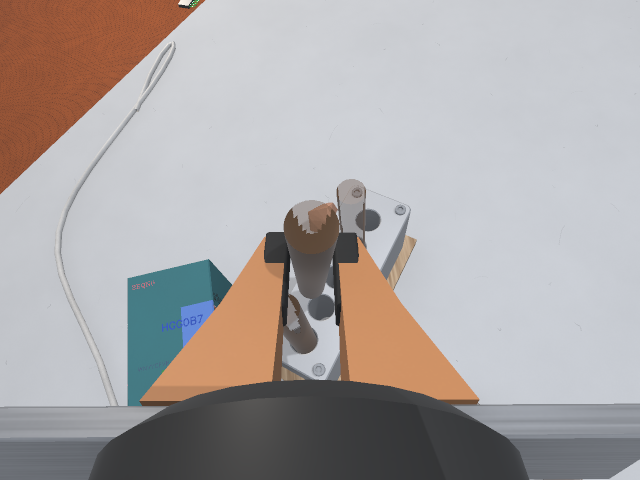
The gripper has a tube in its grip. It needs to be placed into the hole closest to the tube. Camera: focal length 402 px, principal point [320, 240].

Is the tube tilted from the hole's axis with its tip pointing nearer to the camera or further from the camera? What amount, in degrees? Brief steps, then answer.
Tip at [311, 285]
50 mm back along its center line: [311, 268]
If it were straight, that would be at [296, 242]
The difference has a component of 28.0 px nearer to the camera
At about 2.5 px/mm, that's 28.0 / 2.5 = 11.2 mm
Its upper end leans asin(11.2 / 50) = 13° that way, so its tip points further from the camera
Answer: further, 13°
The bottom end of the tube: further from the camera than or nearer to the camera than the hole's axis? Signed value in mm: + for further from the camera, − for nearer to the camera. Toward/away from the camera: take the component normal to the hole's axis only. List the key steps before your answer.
Tip at [311, 285], hole at [321, 307]
Gap along the axis ≈ 21.7 mm
Pushed straight in, it lands at [316, 298]
Its miss has a component of 9.6 px further from the camera
Scale that way ≈ 1.83 px/mm
Offset = 9.6 / 1.83 = 5.2 mm
Answer: 5.2
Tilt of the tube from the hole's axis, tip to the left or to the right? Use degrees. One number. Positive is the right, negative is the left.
-3
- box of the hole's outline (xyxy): [308, 294, 334, 320]
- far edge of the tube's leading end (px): [307, 274]
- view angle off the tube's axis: 7°
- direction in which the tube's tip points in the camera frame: [-0.02, 0.24, 0.97]
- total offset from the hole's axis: 5.4 mm
